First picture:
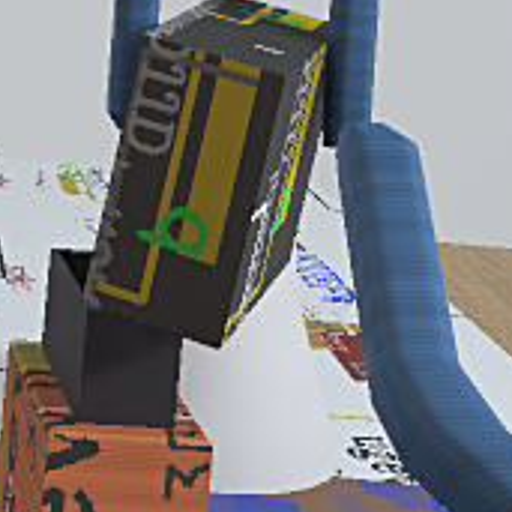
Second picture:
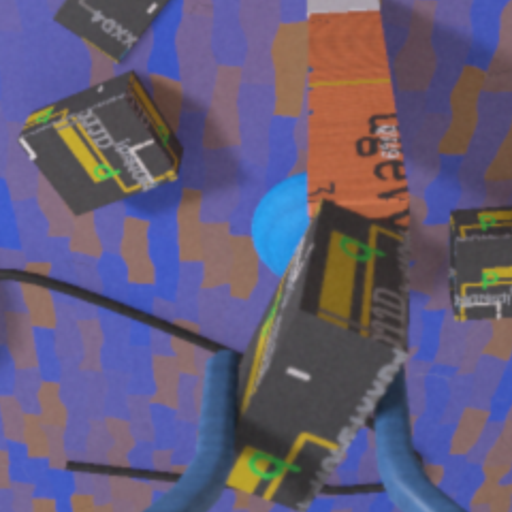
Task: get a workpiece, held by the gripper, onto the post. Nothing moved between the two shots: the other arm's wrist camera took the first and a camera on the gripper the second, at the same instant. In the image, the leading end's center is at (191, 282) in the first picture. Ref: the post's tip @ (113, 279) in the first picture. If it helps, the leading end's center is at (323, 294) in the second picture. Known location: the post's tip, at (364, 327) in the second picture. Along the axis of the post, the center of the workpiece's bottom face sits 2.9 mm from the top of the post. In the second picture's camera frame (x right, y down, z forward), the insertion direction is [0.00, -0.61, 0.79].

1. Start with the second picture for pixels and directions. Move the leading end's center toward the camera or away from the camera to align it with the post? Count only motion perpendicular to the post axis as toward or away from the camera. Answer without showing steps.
away
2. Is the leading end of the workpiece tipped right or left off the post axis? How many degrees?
right, 6 degrees
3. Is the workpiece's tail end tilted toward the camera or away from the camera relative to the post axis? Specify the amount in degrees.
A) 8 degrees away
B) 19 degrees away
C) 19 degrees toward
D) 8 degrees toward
D
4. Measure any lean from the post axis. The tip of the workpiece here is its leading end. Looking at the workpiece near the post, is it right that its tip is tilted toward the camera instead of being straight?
No
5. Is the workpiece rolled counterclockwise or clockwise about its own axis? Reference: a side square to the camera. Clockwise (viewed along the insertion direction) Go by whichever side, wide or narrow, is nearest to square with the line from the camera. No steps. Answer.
clockwise
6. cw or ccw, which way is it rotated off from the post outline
cw
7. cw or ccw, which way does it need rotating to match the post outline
ccw
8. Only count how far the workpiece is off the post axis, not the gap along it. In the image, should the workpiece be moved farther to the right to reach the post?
Yes
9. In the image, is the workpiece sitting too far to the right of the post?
No
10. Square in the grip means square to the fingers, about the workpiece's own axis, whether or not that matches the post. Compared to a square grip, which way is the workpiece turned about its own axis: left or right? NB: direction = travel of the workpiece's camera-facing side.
right
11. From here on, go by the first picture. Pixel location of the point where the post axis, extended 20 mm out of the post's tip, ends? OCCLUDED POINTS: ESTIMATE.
(128, 115)
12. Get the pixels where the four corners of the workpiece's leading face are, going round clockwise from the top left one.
(81, 303), (168, 223), (289, 263), (219, 351)
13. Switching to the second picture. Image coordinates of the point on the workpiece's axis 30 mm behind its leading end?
(302, 416)
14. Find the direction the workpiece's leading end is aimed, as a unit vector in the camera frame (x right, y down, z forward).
[0.12, -0.49, 0.86]
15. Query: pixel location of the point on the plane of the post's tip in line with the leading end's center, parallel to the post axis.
(323, 283)
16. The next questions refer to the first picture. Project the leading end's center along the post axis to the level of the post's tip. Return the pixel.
(189, 306)
